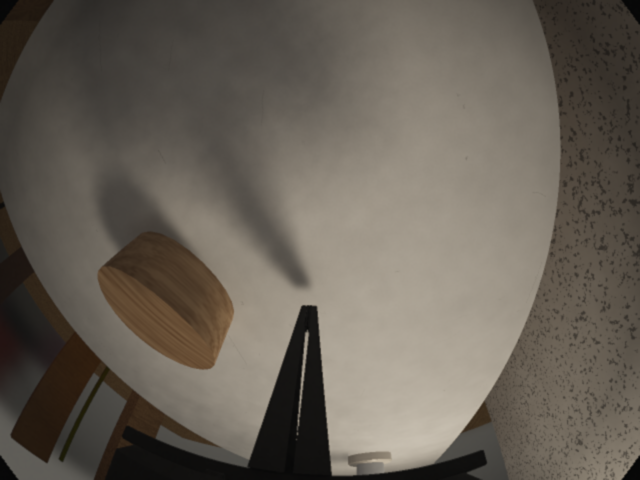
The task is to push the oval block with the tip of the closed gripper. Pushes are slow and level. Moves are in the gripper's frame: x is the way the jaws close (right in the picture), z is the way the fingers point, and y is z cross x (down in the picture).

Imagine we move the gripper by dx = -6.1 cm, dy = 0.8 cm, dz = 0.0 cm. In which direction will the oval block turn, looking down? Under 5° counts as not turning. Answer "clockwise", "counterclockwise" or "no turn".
clockwise
